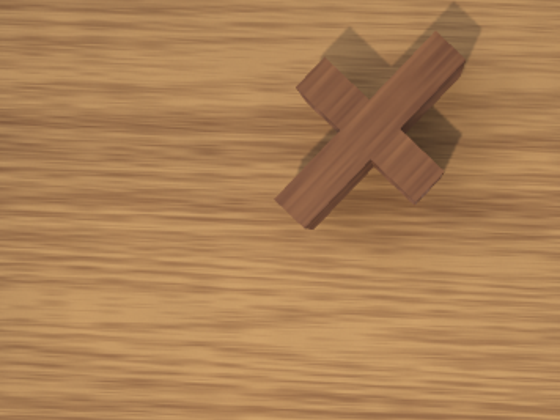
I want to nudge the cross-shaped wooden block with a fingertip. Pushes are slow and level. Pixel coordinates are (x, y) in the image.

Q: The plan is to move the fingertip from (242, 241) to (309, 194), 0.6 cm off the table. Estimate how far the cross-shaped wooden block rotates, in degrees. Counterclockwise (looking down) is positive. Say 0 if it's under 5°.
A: 0
